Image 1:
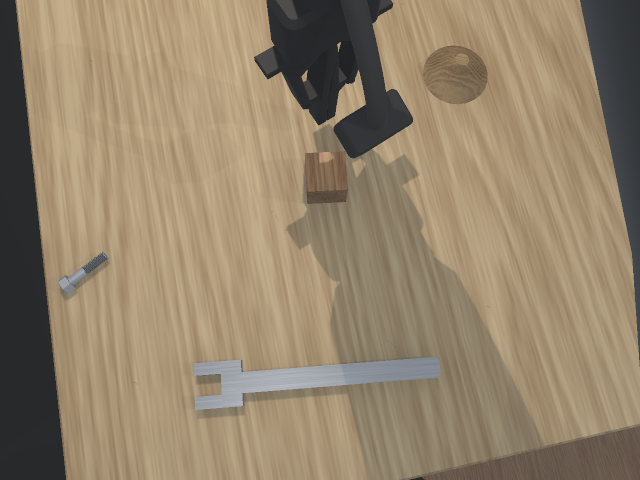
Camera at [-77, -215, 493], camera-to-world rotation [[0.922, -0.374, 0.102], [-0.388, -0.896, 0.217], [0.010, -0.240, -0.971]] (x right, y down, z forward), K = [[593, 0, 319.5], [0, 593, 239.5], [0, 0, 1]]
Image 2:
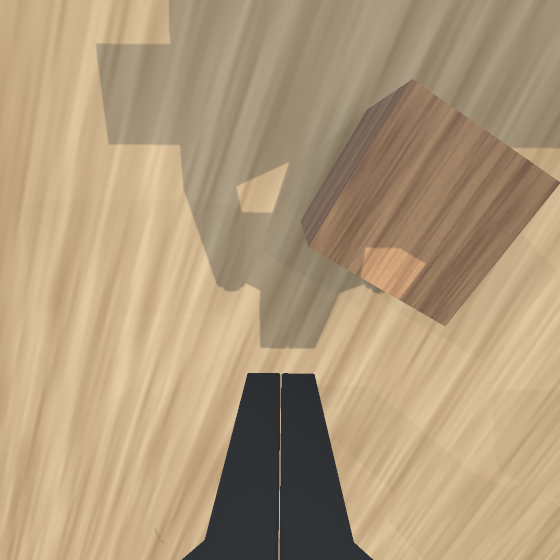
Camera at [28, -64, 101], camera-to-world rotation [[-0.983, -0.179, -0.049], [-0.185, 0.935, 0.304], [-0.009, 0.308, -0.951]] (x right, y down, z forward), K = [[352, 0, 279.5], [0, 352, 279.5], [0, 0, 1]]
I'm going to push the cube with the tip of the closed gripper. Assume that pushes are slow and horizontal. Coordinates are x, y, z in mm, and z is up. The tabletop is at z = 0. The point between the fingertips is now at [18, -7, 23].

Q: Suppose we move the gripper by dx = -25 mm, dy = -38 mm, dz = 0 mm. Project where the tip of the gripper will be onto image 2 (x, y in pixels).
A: [418, 277]

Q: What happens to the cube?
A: It slides, and turns counterclockwise by about 30° (seen from above).
